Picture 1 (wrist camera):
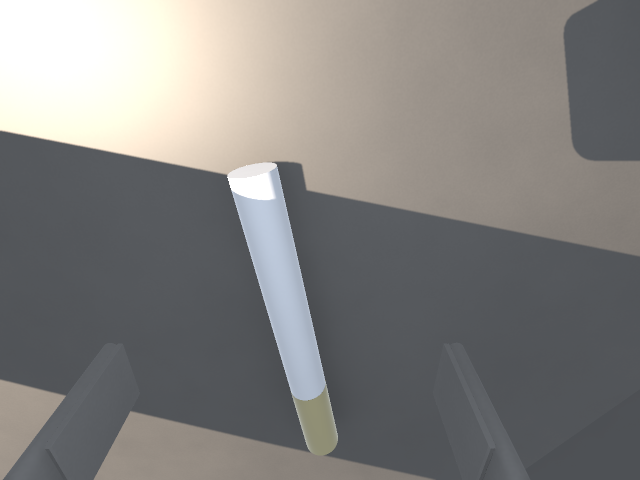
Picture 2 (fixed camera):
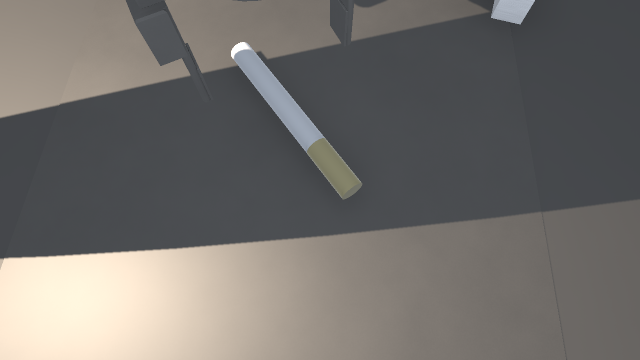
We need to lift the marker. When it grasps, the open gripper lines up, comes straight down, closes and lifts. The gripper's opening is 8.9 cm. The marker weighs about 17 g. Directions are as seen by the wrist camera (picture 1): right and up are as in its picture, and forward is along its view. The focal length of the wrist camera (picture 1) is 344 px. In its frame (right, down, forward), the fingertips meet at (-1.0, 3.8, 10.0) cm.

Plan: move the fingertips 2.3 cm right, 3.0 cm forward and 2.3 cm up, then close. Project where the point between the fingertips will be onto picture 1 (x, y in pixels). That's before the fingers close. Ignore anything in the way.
(353, 279)

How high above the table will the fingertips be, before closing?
0.7 cm

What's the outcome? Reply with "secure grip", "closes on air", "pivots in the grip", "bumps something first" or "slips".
secure grip

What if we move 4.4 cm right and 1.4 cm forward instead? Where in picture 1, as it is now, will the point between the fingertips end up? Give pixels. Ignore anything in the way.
(421, 353)

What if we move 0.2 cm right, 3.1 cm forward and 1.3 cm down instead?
(299, 372)

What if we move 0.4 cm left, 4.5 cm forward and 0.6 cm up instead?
(286, 314)

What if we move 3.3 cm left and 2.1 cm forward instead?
(196, 346)

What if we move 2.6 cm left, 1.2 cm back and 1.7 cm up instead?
(179, 318)
